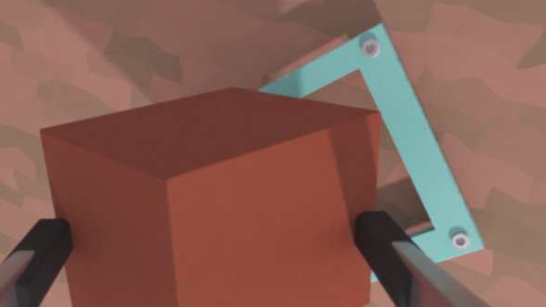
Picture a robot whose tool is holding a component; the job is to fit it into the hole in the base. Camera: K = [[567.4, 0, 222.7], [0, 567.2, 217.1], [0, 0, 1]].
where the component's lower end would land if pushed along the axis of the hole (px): x=318, y=168
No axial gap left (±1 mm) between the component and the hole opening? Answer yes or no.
no
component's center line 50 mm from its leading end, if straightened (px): x=241, y=250
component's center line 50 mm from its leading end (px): x=173, y=238
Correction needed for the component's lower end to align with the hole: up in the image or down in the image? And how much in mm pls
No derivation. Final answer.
down, 6 mm
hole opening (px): x=318, y=184
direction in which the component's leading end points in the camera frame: [0.76, -0.30, 0.58]
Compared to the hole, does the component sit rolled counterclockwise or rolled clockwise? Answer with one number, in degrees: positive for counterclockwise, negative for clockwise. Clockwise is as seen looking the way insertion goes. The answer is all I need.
-29
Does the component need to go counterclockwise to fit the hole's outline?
Yes
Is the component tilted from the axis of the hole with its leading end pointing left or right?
right
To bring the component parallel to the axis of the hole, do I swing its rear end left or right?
right
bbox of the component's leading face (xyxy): [233, 86, 382, 302]
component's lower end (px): x=298, y=189
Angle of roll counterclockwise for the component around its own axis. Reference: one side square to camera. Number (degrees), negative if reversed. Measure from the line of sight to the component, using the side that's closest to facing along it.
-30
